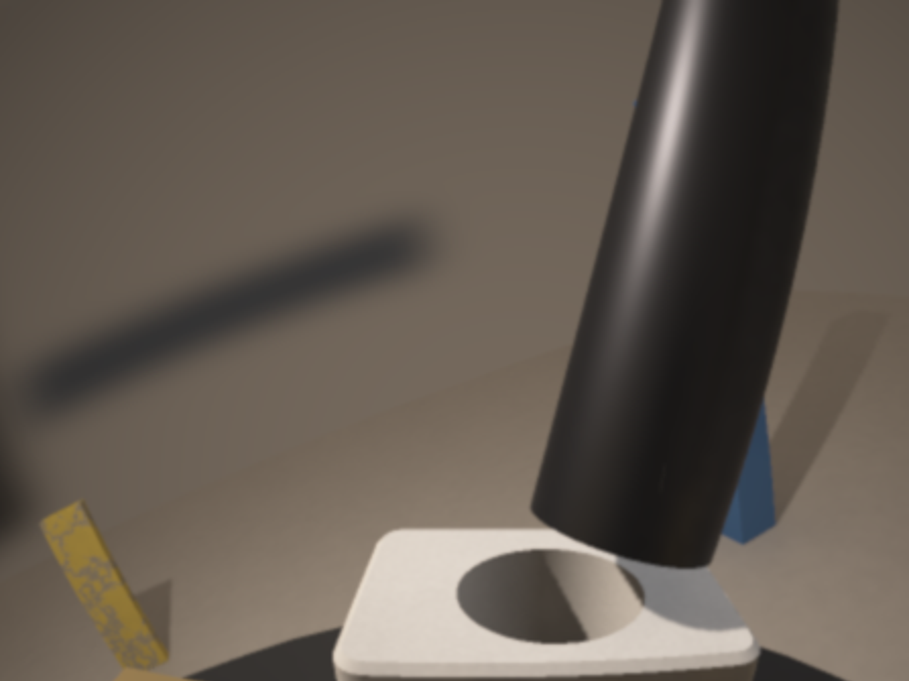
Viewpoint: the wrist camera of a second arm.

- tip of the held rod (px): [622, 529]
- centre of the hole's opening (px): [550, 590]
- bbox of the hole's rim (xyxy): [456, 549, 644, 644]
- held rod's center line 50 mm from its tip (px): [725, 139]
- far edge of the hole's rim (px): [557, 549]
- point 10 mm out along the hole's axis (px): [553, 516]
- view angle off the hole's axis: 60°
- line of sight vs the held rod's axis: 76°
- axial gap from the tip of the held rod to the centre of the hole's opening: 8.0 mm
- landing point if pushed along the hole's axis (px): [617, 587]

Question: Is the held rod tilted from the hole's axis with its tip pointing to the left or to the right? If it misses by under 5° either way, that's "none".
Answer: left

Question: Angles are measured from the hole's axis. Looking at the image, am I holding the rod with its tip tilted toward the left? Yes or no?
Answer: Yes

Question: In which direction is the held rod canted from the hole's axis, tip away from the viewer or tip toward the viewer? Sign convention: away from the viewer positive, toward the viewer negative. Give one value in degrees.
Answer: -9

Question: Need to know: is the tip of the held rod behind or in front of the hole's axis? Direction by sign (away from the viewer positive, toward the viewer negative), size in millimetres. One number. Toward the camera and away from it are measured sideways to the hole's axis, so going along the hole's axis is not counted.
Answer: +1.8

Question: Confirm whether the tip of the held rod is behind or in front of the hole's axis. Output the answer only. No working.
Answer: behind

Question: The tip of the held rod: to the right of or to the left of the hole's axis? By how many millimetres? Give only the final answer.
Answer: right, 8.3 mm

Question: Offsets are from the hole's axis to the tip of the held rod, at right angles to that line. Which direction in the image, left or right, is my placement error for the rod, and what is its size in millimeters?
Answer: Right, 8.3 mm
